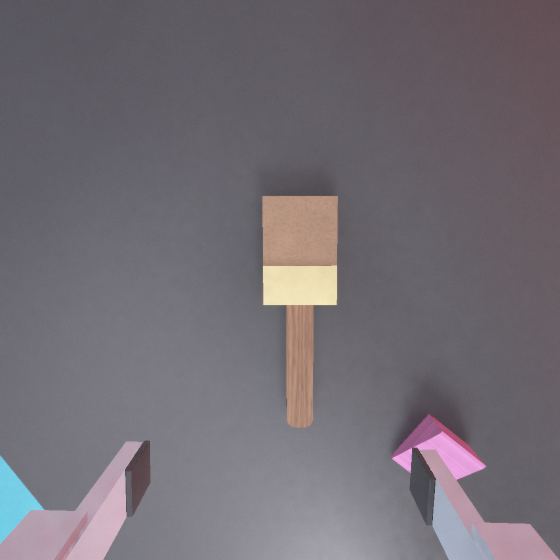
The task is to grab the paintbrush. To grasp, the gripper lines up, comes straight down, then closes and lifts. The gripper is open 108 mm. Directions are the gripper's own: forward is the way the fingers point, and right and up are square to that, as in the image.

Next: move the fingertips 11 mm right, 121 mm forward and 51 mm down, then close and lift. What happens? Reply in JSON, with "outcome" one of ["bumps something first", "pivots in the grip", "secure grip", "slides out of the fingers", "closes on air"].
{"outcome": "closes on air"}

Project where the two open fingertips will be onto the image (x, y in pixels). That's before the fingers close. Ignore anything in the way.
[221, 434] and [372, 438]

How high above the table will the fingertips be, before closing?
2 mm
